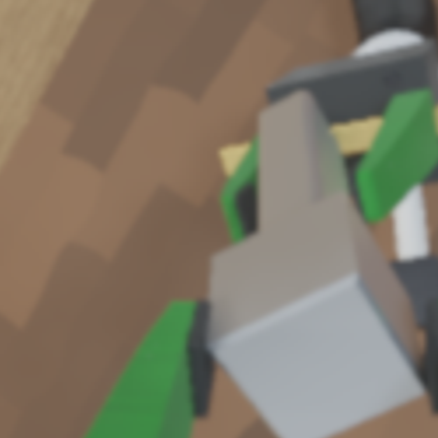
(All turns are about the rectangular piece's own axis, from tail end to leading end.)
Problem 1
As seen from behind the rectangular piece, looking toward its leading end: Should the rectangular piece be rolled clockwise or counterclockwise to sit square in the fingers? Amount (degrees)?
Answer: 28 deg clockwise

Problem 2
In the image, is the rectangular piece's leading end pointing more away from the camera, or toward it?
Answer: away
